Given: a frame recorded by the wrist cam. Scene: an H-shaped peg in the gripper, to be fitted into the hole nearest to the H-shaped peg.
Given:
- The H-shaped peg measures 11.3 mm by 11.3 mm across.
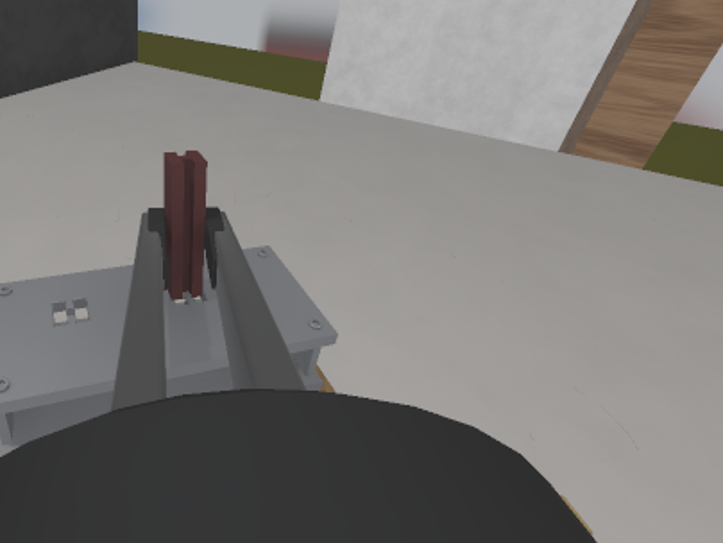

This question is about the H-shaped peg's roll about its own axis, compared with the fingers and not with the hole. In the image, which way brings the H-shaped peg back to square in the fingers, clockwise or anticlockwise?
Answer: clockwise
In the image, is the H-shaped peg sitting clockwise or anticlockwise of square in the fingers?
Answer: anticlockwise
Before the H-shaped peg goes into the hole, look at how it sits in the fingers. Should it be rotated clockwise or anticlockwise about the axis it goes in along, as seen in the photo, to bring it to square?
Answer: It should be rotated clockwise.
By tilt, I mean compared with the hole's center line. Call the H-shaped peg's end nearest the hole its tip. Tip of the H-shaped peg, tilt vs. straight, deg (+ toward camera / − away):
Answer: 5°
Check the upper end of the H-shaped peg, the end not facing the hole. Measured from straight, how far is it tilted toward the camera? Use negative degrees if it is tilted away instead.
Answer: -5°
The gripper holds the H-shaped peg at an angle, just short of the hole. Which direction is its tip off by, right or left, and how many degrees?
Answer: Right, 2 degrees
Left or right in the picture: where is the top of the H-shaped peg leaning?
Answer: Left
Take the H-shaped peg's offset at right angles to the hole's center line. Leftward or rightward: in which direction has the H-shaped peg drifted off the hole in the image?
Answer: Leftward
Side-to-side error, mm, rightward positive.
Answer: -1.6 mm
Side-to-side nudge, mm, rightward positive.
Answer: 1.6 mm
